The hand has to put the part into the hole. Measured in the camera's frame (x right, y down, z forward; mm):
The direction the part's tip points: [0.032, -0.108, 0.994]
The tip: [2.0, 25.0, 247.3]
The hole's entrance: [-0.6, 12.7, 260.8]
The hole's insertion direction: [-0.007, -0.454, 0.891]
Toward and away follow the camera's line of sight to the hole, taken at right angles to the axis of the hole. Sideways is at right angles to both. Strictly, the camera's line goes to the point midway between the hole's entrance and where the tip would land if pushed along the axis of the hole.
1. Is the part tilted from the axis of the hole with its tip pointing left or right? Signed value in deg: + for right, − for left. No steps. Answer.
2
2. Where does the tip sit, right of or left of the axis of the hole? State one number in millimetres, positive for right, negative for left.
2.3
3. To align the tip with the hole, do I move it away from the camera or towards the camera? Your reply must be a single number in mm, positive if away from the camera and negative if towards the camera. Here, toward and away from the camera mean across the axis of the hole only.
-4.8
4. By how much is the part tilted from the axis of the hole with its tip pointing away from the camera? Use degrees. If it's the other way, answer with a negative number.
21
